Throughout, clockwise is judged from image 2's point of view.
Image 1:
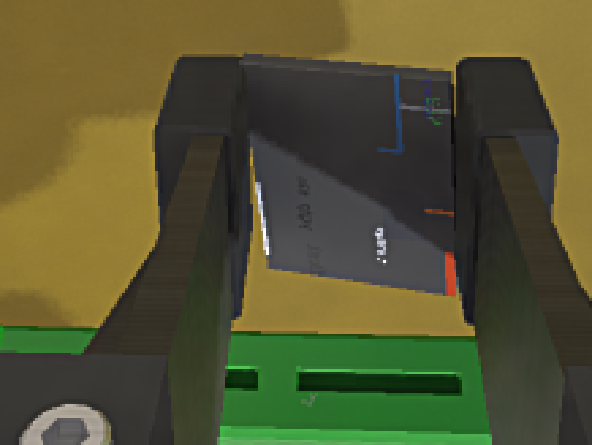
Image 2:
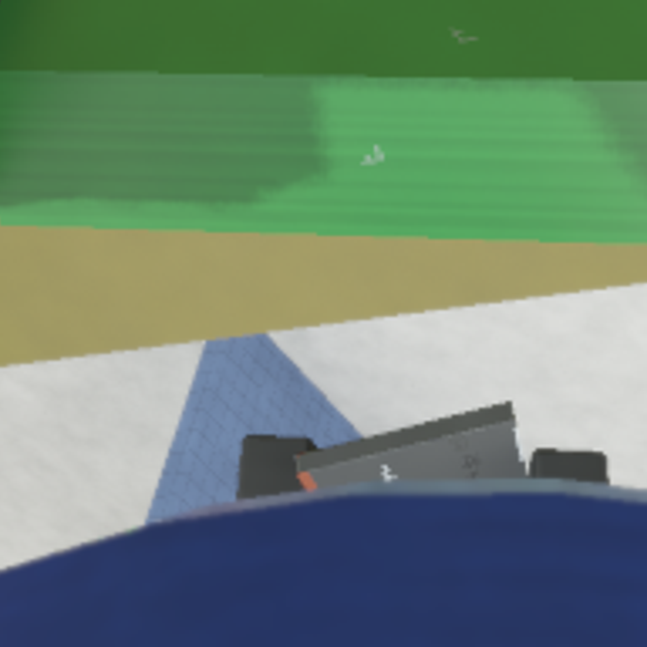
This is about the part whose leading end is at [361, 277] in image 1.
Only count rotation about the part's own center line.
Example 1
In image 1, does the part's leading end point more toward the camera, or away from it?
away
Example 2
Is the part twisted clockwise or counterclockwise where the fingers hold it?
counterclockwise
